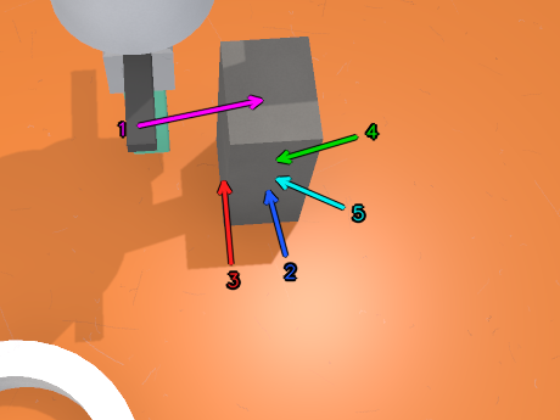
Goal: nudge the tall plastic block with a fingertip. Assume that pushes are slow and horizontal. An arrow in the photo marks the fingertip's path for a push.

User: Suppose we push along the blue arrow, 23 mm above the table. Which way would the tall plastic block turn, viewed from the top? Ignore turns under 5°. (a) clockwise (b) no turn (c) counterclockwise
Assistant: b
